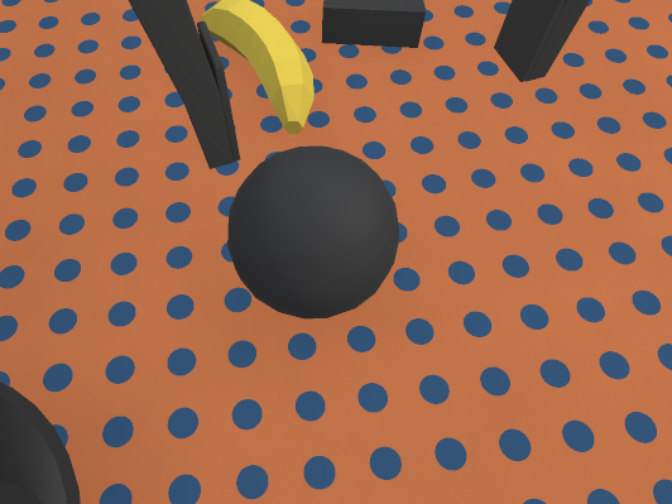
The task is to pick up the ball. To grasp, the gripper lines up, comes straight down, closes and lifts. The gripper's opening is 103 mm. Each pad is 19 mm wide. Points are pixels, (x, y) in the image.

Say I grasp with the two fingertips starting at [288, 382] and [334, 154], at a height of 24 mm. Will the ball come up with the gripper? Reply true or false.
true
